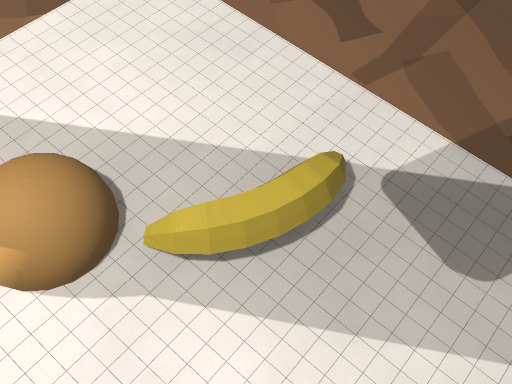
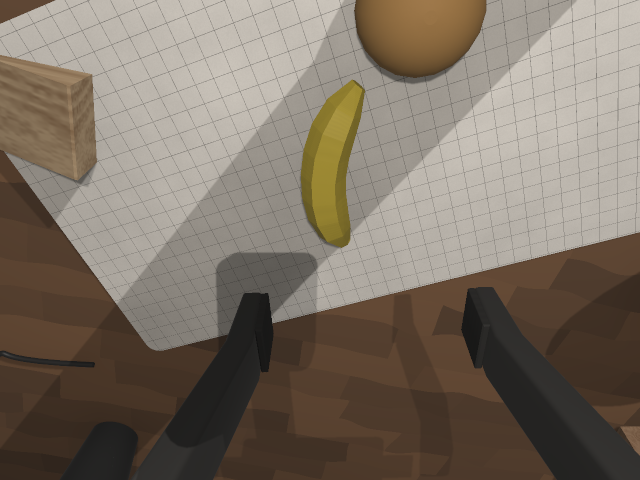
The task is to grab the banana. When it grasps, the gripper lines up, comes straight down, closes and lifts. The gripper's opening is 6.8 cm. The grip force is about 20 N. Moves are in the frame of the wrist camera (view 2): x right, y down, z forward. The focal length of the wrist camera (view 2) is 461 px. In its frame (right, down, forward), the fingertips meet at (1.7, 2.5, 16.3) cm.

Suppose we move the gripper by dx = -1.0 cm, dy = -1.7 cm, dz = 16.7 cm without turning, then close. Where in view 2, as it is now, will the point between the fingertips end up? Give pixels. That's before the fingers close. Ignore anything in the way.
(328, 251)

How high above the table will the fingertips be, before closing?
1.2 cm

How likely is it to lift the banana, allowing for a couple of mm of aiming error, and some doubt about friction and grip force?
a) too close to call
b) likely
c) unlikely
c

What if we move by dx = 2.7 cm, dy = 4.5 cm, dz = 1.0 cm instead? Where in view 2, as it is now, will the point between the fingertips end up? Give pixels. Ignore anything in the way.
(435, 428)

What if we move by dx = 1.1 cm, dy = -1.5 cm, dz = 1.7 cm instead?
(391, 266)
